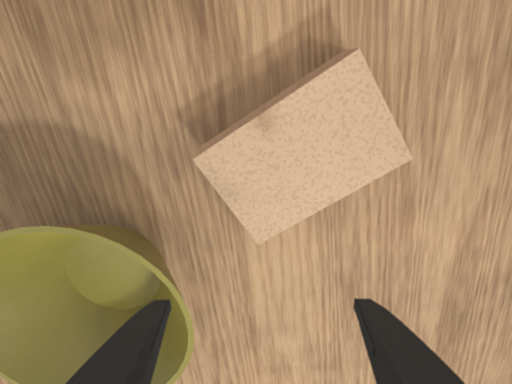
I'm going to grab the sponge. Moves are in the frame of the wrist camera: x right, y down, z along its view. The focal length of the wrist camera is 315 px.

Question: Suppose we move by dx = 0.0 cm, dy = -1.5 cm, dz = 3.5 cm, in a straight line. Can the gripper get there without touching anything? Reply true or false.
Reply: true

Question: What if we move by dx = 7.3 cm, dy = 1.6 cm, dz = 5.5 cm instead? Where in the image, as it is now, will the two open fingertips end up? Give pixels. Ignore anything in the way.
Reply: [327, 296] and [453, 295]

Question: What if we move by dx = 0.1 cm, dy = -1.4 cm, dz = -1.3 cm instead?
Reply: [162, 278] and [367, 276]

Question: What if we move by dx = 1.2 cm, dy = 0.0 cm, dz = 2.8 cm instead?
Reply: [212, 282] and [360, 281]

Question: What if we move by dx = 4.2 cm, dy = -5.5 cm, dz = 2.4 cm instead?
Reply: [276, 166] and [429, 164]
